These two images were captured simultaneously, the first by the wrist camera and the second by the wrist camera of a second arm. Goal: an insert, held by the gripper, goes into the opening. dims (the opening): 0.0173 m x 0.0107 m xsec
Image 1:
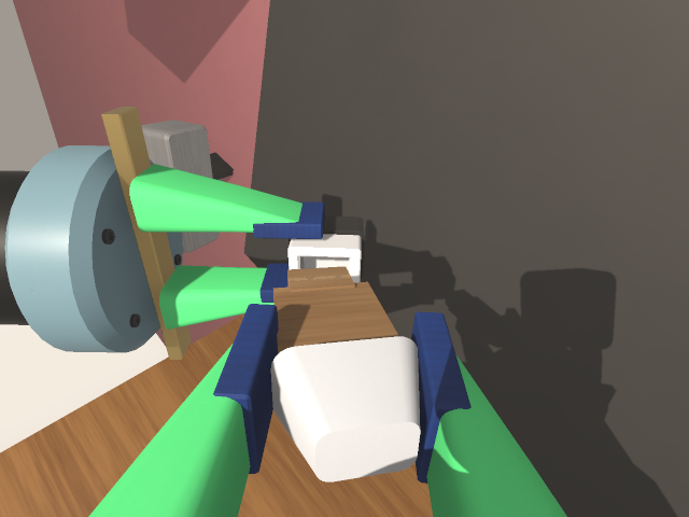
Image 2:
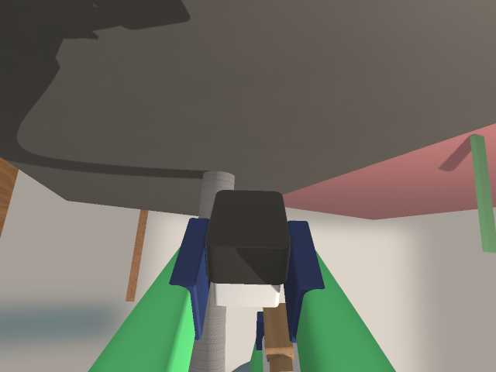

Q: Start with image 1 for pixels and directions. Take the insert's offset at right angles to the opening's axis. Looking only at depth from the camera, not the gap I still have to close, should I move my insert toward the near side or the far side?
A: Toward the far side.

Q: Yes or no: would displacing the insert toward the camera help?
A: No

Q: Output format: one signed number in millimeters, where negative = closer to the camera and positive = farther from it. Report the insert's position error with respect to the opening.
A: -11.4

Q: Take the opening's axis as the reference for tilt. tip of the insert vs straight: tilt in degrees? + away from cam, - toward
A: +10°

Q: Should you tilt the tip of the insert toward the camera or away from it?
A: toward

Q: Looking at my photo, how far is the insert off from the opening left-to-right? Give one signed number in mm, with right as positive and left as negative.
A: -1.9 mm

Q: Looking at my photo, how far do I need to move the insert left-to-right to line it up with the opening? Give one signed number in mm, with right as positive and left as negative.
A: +1.9 mm

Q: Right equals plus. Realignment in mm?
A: 1.9 mm

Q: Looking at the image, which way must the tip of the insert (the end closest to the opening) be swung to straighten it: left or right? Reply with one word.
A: right
